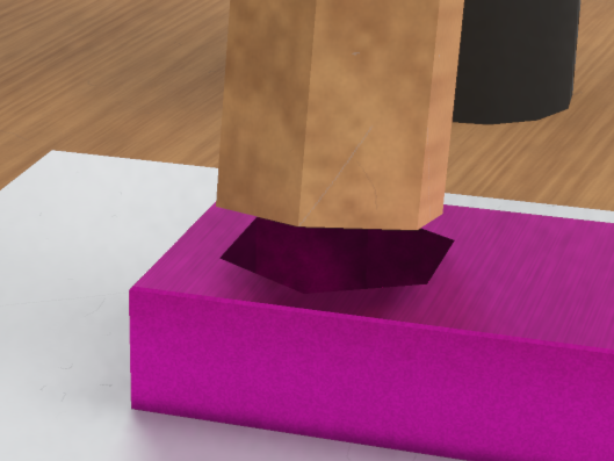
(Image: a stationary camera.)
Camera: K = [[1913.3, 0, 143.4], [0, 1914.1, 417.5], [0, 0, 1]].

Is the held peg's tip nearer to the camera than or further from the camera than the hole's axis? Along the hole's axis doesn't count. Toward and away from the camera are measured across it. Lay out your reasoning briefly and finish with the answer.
Bottom at [330, 210], hole at [338, 249]
Gap along the axis ≈ 5.4 mm
Pushed straight in, it lands at [329, 243]
Its miss has a component of 5.2 px further from the camera
Scale that way ≈ 2.41 px/mm
Offset = 5.2 / 2.41 = 2.2 mm
So: further
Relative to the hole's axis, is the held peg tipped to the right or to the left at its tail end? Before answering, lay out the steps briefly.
Bottom at [330, 210]
20 mm back along its center line: [341, 76]
If it were straight, that would be at [334, 81]
The difference has a component of 7.4 px to the right
At about 6.81 px/mm, that's 7.4 / 6.81 = 1.1 mm
Its tail end leans asin(1.1 / 20) = 3° that way, so its bottom points to the left
So: right
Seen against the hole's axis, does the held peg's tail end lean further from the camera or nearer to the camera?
further
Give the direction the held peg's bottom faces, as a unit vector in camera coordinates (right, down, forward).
[-0.06, 0.96, 0.27]
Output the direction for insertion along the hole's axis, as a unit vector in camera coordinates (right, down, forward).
[0.02, 0.89, 0.45]
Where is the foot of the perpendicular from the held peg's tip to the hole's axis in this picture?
[339, 215]
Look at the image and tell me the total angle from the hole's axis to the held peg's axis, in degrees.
12 degrees
